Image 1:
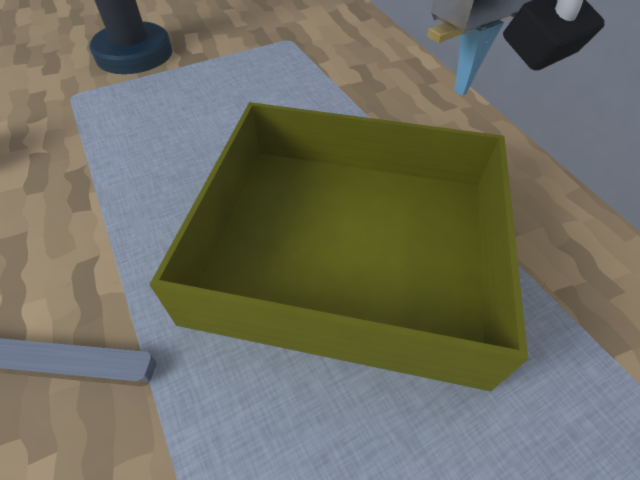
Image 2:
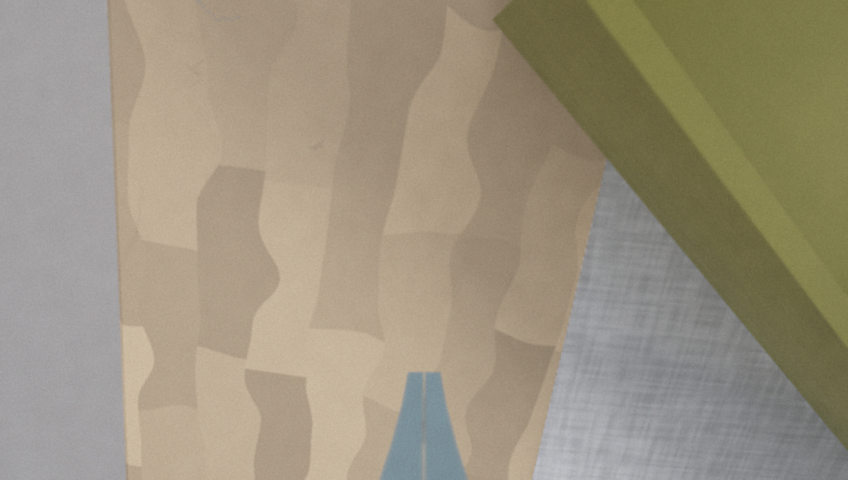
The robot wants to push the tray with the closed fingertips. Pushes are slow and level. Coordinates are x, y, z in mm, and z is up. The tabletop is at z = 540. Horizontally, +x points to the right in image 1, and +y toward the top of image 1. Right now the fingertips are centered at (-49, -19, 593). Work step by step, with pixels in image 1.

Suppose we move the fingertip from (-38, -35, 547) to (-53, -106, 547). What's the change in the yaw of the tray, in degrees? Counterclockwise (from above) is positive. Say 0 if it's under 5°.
Center of mass: (350, 232)
Path: (460, 147) to (461, 203)
Looking along the push, its line passes 84 mm left of the center of mass.
Pushing on the left turns it clockwise.
Answer: -13
